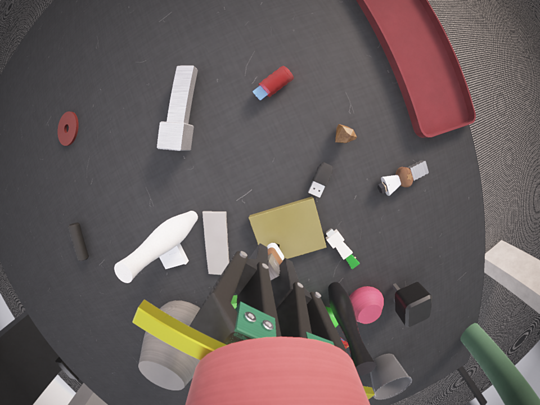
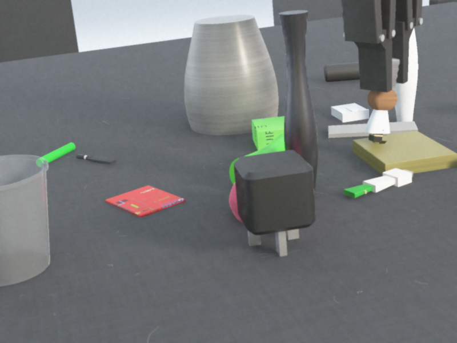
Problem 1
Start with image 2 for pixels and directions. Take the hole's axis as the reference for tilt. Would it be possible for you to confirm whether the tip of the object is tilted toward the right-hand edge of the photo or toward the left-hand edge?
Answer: It is tilted toward the left-hand edge.

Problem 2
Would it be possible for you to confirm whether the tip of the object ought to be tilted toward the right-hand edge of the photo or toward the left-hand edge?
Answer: It ought to be tilted toward the right-hand edge.

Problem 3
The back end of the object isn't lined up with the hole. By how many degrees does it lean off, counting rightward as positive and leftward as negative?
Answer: +10.2°

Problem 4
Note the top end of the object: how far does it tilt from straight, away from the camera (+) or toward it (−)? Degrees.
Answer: 4.8°

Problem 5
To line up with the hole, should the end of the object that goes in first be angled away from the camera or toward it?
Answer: away

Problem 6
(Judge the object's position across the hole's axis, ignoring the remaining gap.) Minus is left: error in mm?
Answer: -3.0 mm

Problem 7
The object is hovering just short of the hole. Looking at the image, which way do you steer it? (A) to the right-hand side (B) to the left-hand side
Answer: A

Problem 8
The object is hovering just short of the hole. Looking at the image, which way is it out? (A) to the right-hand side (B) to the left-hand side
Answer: B
